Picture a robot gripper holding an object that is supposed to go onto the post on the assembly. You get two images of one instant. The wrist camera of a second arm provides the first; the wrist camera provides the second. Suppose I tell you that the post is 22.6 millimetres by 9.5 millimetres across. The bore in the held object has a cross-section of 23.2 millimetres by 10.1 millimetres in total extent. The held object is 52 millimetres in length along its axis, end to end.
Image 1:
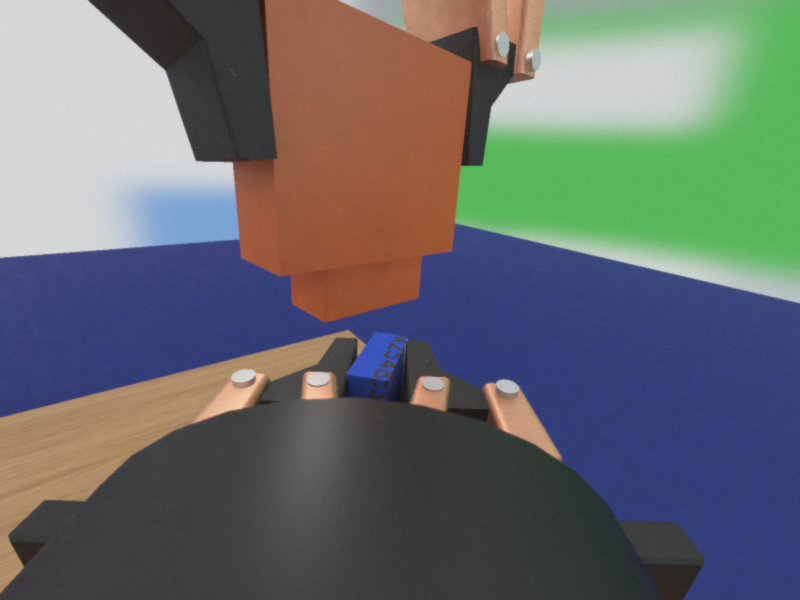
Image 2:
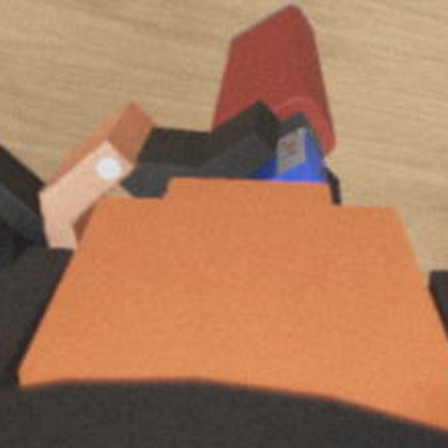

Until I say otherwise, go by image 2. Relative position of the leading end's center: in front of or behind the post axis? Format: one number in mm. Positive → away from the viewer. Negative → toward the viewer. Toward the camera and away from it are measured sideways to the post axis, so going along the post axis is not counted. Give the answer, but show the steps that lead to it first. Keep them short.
Image 2: leading end at (248, 216), post at (268, 206)
Image 1: leading end at (358, 301), post at (380, 353)
Let g be the gap along the axis, d the offset away from image 2's camera, and s the offset to the right in image 2
s ≈ -3.5 mm
In image 2 it looks 1.8 mm out along the axis: 0.45 g + 0.89 d + 0.03 s = 1.8
In image 1 it looks 11.9 mm out along the axis: 0.88 g - 0.36 d + 0.32 s = 11.9
Solving: g = 13.0 mm, d = -4.4 mm
=> -4.4
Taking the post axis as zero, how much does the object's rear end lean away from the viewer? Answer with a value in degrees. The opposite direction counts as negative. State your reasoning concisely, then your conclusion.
Leading end at (248, 216)
30 mm back along its center line: (245, 317)
If it were straight, that would be at (240, 320)
The difference has a component of 2.5 px toward the viewer
At about 6.14 px/mm, that's 2.5 / 6.14 = 0.4 mm
Its rear end leans asin(0.4 / 30) = 1° that way, so its leading end points away from the viewer
=> -1
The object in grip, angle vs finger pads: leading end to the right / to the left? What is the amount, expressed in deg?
left, 3°
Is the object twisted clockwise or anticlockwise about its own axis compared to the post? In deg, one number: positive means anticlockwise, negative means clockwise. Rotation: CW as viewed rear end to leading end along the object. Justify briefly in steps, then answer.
Across its leading end, its midline runs from (170, 213) to (326, 219)
Matched to the post, that would run from (183, 252) to (316, 179)
So it's rolled about 34° clockwise
=> -34
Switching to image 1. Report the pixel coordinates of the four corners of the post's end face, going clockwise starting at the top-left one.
(375, 331), (408, 336), (388, 381), (345, 374)
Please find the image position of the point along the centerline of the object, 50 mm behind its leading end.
(364, 49)
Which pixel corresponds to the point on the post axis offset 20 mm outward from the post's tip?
(383, 274)
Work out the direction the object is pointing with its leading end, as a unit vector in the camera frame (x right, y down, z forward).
[-0.06, 0.95, 0.32]
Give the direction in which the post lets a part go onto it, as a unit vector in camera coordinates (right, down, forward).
[-0.05, 0.94, 0.34]
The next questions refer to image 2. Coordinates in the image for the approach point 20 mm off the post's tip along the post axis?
(267, 260)
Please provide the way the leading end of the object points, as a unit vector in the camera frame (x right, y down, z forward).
[-0.02, -0.39, 0.92]
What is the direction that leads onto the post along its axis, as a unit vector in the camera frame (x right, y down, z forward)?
[0.01, -0.40, 0.92]
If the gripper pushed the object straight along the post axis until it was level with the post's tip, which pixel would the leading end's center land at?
(250, 184)
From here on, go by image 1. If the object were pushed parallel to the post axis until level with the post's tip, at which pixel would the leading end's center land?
(358, 350)
